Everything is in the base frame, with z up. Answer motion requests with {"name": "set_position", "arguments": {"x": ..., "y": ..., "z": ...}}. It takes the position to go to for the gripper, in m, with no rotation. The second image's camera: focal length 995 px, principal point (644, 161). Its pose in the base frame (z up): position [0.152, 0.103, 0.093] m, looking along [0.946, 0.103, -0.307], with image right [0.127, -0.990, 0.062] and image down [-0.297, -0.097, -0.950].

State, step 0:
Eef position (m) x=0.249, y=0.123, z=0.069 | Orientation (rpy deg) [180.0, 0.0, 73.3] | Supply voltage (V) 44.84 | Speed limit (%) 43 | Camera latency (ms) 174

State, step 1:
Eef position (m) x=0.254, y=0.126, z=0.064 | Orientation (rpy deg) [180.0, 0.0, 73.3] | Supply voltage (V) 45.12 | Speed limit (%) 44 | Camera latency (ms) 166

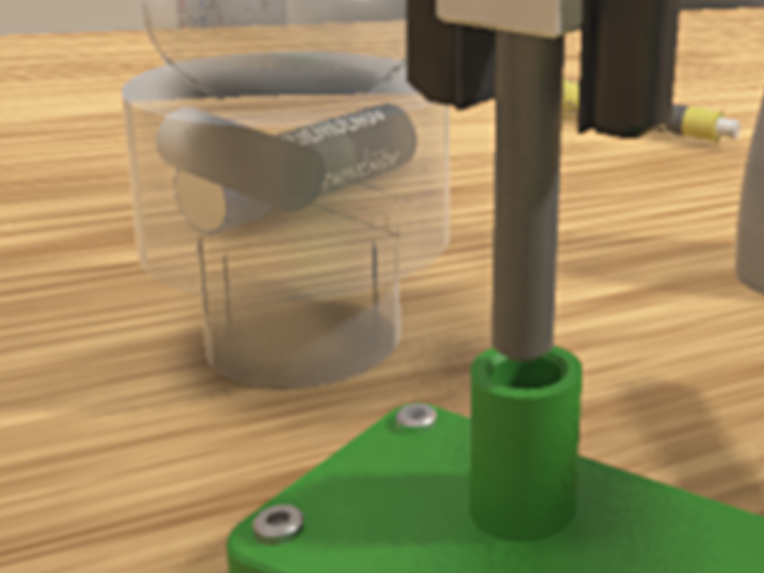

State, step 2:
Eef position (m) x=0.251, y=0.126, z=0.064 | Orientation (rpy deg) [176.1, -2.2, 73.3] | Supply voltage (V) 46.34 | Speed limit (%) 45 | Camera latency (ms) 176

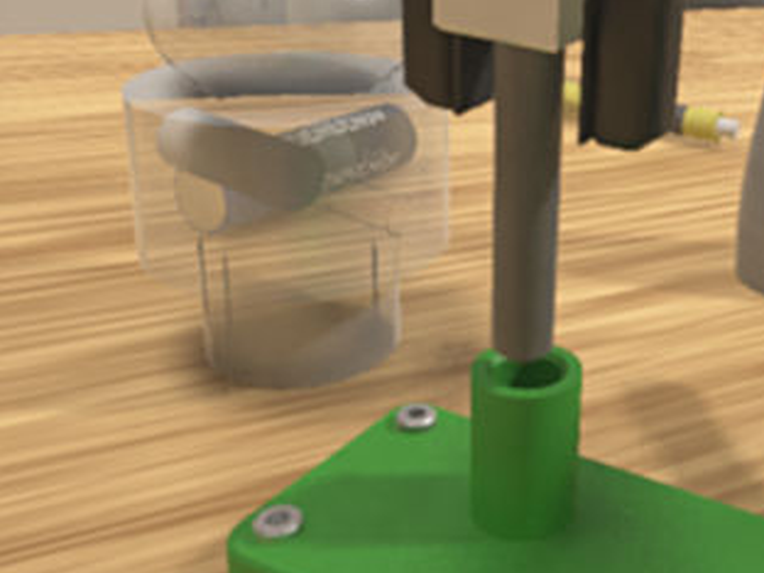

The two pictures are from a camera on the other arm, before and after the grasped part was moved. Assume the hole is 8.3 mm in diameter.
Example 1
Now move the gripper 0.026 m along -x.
{"name": "set_position", "arguments": {"x": 0.225, "y": 0.126, "z": 0.064}}
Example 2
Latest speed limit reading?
45%
